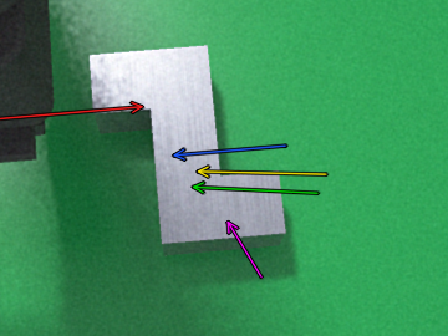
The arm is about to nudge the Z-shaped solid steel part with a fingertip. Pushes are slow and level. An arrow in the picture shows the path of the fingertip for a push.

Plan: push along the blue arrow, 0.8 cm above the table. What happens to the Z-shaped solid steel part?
It slides along with almost no turn.

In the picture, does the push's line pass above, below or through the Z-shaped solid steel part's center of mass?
Through it

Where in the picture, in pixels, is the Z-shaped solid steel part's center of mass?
(185, 151)

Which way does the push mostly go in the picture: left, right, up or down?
left
